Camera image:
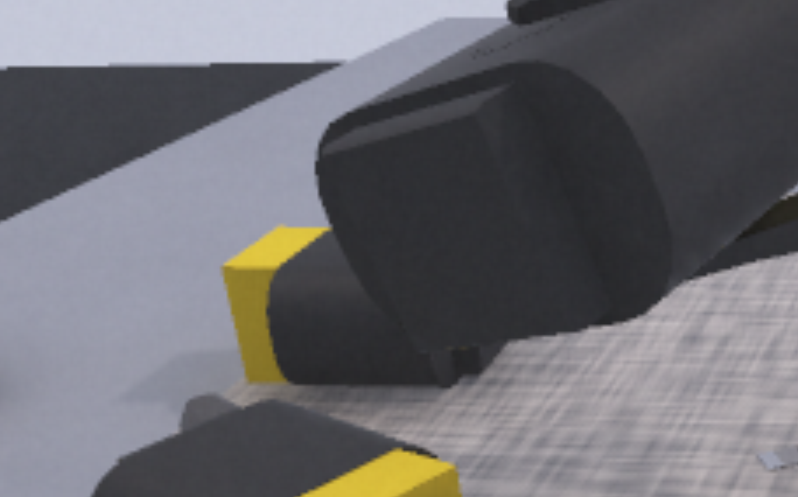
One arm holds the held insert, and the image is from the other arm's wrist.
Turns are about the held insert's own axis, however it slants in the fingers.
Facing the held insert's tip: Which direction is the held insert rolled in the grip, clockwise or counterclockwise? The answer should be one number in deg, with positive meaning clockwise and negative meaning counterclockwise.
-15
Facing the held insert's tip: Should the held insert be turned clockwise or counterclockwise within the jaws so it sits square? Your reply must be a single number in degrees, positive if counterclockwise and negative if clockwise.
-15
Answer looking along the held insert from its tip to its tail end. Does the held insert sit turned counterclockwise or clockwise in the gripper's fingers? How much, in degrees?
15° counterclockwise
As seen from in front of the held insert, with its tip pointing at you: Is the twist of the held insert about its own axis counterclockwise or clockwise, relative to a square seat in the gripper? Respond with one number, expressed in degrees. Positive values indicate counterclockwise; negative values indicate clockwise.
+15
